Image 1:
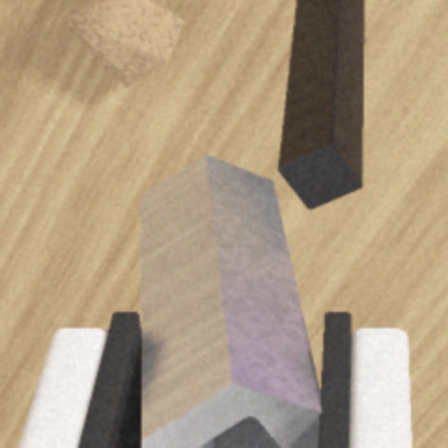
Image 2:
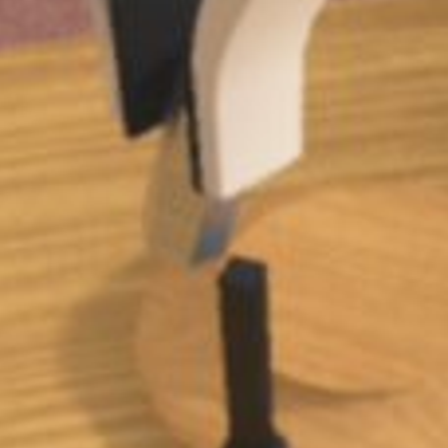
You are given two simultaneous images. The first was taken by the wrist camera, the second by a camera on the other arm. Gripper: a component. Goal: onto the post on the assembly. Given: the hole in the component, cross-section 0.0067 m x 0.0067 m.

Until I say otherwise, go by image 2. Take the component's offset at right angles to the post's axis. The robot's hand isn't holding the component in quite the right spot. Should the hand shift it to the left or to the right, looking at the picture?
It should shift it to the right.

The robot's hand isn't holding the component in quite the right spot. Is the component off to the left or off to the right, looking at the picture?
It's off to the left.

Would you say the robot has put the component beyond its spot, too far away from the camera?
Yes

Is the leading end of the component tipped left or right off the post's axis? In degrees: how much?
left, 16.1 degrees

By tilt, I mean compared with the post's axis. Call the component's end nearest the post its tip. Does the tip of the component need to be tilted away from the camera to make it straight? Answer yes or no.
no
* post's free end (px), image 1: (320, 177)
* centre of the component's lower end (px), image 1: (210, 219)
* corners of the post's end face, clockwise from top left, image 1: (275, 168), (332, 143), (364, 187), (309, 211)
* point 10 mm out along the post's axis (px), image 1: (315, 253)
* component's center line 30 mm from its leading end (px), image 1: (234, 438)
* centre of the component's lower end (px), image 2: (181, 237)
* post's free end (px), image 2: (242, 271)
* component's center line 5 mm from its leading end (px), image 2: (188, 214)
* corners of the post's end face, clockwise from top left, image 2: (230, 253), (268, 262), (253, 289), (215, 280)
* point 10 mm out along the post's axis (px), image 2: (239, 222)
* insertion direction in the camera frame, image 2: [0.05, 0.65, 0.76]
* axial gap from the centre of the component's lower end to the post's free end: 0.2 cm
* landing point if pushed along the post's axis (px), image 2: (182, 246)
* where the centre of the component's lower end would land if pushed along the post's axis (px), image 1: (212, 204)
